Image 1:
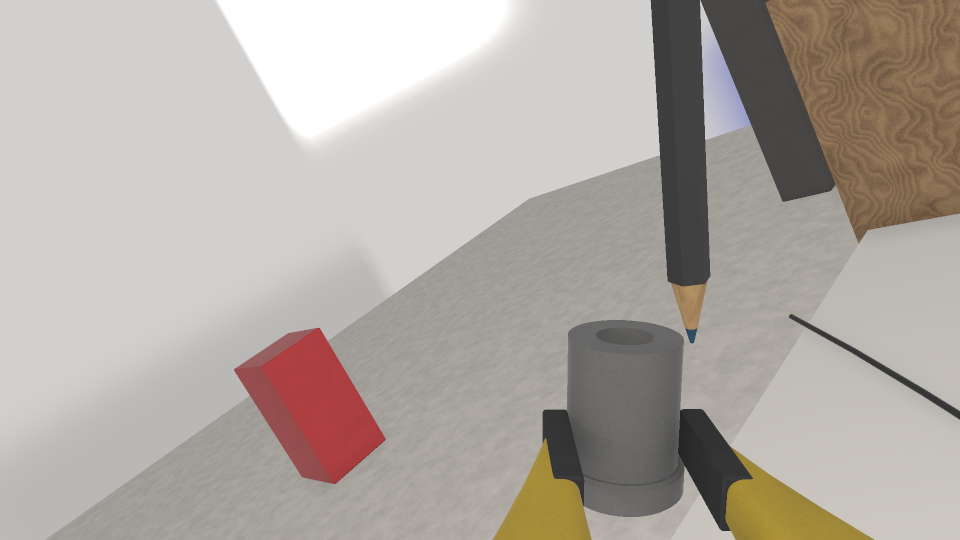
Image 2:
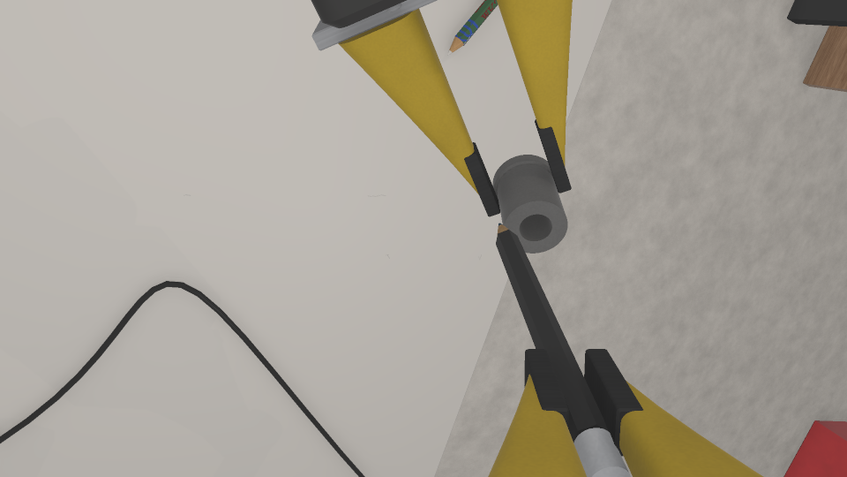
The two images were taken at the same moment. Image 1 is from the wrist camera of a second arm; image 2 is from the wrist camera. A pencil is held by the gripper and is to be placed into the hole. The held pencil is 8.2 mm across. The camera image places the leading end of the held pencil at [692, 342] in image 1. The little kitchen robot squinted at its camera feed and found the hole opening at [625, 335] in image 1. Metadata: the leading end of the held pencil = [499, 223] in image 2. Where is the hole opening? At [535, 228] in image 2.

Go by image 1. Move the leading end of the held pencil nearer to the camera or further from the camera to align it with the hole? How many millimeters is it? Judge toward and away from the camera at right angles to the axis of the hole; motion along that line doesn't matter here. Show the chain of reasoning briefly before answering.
Image 1: leading end at [692, 342], hole at [625, 335]
Image 2: leading end at [499, 223], hole at [535, 228]
Let g be the gap along the axis, d the offset away from image 1's camera, and s the offset to the right in image 1
s ≈ 13.3 mm
In image 1 it looks -0.6 mm out along the axis: 0.95 g + 0.3 d - 0.01 s = -0.6
In image 2 it looks -4.7 mm out along the axis: 0.58 g + 0.8 d - 0.12 s = -4.7
Solving: g = 1.0 mm, d = -4.6 mm
Answer: Further, 4.6 mm

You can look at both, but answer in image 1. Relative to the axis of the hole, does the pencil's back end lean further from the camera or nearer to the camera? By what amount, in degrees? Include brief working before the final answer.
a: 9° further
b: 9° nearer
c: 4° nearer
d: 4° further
If it were straight, the pencil would be seen about 72° from end-on
It's seen about 63° from end-on
Its back end leans 72 - 63 = 9° nearer to the camera, so its leading end points further from the camera
Answer: b

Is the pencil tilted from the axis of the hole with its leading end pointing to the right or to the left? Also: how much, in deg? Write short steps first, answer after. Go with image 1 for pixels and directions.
Leading end at [692, 342]
50 mm back along its center line: [679, 86]
If it were straight, that would be at [706, 83]
The difference has a component of 28.4 px to the left
At about 5.82 px/mm, that's 28.4 / 5.82 = 4.9 mm
Its back end leans asin(4.9 / 50) = 6° that way, so its leading end points to the right
Answer: Right, 6°

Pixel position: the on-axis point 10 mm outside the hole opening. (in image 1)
[626, 290]

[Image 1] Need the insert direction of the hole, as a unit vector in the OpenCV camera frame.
[0.01, 0.98, 0.21]

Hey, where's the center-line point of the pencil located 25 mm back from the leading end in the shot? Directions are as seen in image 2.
[512, 254]

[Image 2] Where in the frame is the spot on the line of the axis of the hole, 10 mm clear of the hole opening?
[539, 243]

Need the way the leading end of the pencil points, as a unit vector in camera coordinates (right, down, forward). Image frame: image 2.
[-0.06, -0.43, 0.90]

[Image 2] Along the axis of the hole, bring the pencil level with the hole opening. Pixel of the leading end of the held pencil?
[499, 222]

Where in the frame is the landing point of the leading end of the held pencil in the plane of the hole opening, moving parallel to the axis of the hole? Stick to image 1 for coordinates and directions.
[691, 347]

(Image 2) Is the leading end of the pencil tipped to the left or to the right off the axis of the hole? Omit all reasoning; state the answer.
Left

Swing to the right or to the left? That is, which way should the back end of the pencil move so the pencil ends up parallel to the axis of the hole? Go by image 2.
Left
